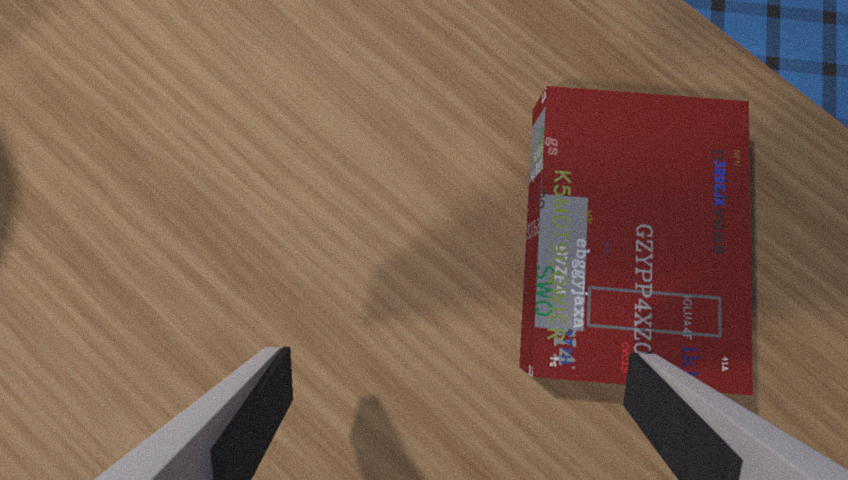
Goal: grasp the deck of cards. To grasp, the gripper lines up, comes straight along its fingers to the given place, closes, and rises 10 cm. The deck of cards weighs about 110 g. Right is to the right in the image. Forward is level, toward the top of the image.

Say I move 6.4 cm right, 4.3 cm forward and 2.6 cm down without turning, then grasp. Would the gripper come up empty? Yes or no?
No

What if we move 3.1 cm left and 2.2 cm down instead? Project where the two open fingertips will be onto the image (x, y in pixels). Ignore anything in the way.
[218, 361] and [500, 366]

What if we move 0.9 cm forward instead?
[293, 339] and [623, 345]

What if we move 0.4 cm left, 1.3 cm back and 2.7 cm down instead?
[303, 398] and [580, 403]
